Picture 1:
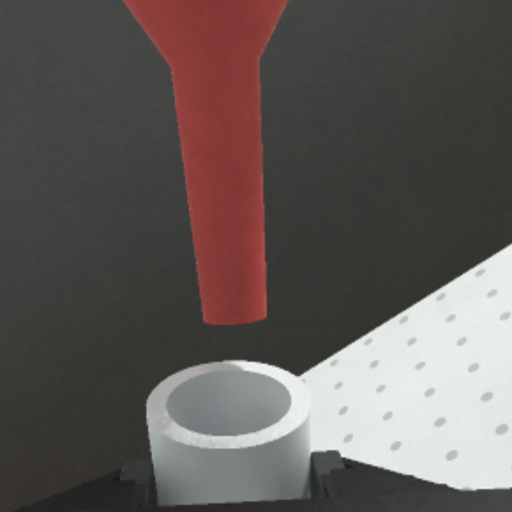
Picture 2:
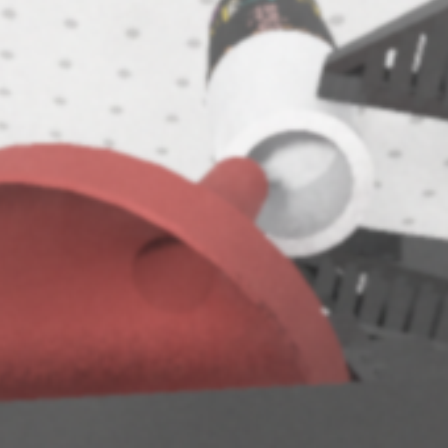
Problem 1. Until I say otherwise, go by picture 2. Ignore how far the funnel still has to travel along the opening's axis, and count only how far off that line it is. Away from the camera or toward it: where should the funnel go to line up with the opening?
Away from it
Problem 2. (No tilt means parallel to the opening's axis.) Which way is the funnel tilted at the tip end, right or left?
Right
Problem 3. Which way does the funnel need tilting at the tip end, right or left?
Left
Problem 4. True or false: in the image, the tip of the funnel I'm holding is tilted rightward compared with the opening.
True
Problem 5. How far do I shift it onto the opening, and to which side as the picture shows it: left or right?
9 mm to the right
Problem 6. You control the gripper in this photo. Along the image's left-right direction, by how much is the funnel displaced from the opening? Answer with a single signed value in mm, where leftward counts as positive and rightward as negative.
+9 mm
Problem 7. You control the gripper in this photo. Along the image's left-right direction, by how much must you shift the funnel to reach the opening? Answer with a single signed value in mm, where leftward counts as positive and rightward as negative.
-9 mm
